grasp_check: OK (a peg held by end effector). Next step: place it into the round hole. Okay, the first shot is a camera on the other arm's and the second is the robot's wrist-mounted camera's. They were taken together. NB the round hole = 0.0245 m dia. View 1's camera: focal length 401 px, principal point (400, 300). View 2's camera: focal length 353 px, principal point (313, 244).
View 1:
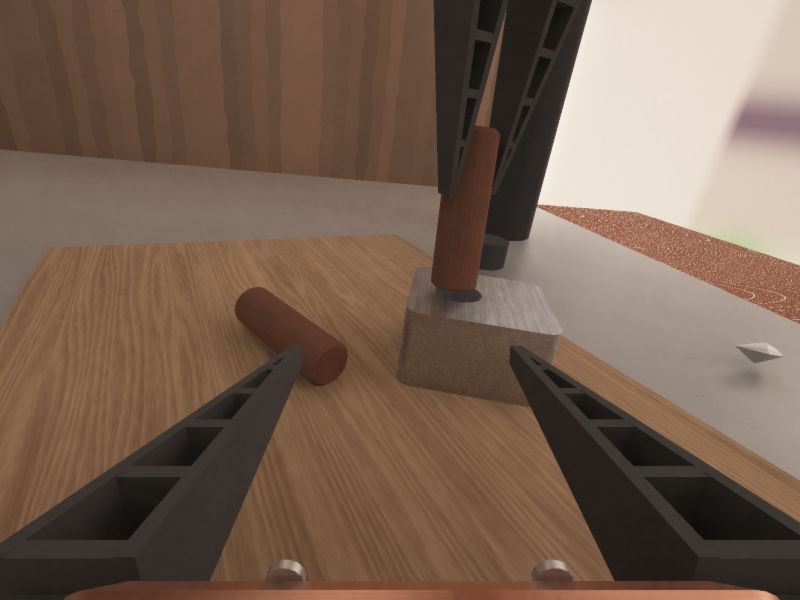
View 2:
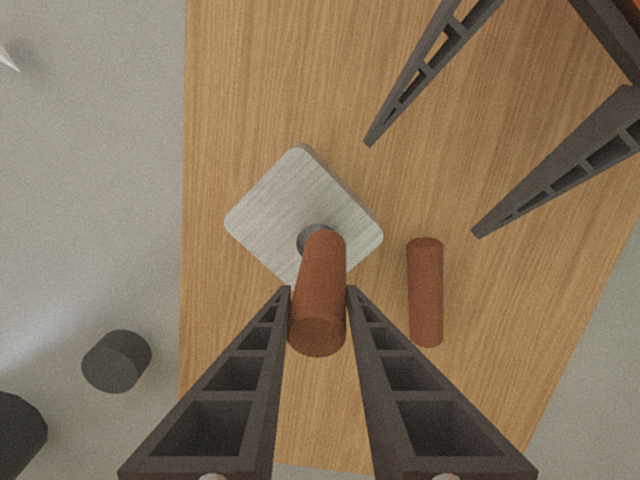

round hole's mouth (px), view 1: (458, 292)
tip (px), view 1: (452, 286)
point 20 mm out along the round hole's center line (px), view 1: (465, 255)
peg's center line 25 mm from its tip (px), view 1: (459, 238)
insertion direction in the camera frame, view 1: [-0.12, 0.90, 0.42]
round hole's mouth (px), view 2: (317, 244)
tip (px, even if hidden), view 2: (325, 246)
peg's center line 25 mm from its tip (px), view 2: (323, 269)
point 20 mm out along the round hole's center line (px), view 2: (316, 257)
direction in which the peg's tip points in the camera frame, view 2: [0.09, -0.44, 0.89]
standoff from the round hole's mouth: 3.8 mm
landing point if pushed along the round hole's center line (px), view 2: (325, 244)
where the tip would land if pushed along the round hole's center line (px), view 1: (451, 293)
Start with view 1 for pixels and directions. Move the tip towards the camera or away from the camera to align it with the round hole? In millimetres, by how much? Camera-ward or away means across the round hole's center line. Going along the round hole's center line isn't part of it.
3.4 mm away
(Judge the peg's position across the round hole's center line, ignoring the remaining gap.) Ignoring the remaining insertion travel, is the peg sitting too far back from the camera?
No.
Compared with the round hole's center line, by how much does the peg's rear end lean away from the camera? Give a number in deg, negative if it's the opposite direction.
7
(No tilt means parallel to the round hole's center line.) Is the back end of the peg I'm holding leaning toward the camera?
No.
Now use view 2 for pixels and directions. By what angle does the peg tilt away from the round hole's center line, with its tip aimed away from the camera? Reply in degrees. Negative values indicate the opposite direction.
-6
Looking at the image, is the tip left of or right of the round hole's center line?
right
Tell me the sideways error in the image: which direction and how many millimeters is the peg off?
Right, 4.7 mm
